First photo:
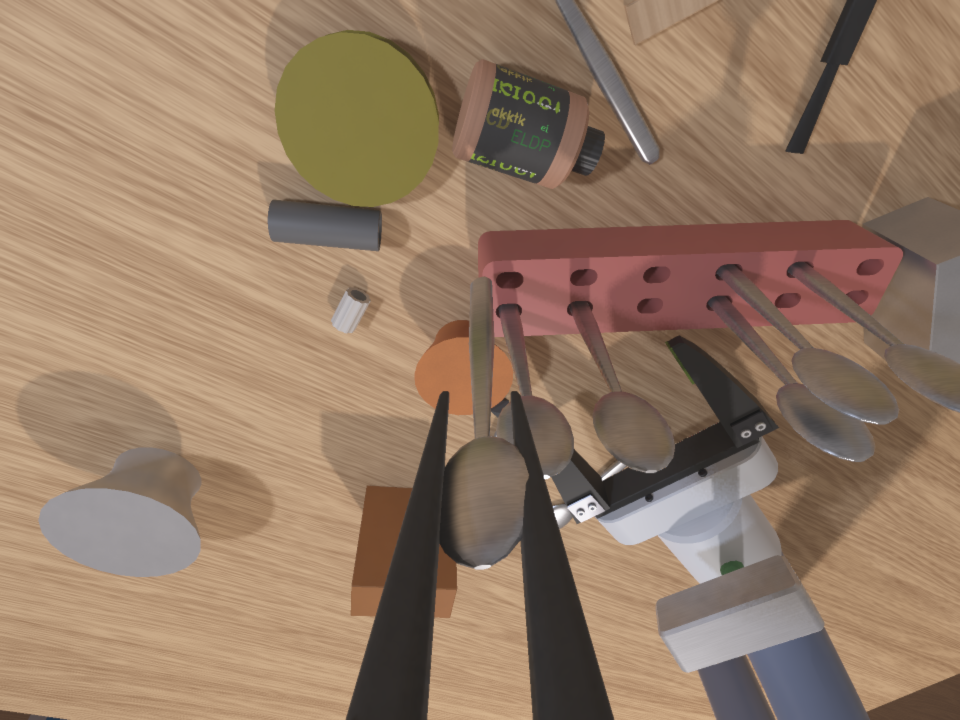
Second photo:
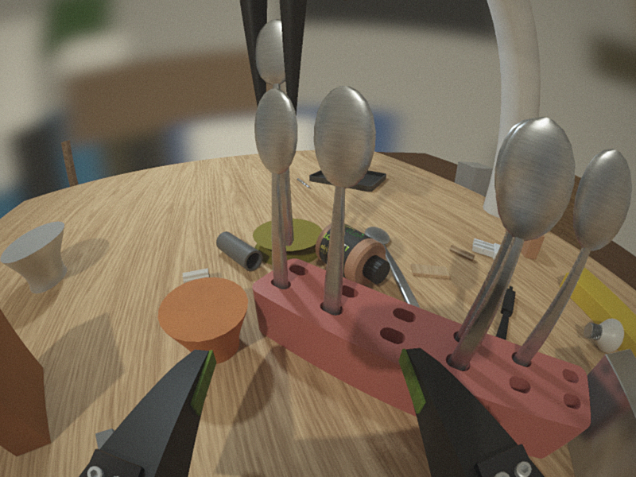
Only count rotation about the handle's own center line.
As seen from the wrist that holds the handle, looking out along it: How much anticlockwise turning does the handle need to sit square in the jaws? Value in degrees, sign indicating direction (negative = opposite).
-17
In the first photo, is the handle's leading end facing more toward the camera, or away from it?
Away
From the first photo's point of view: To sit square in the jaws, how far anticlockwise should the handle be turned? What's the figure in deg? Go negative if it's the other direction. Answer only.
-17
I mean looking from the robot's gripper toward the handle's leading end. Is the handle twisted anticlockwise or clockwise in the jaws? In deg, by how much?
Anticlockwise, 17°
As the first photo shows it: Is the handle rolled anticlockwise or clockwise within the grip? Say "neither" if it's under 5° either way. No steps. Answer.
Anticlockwise
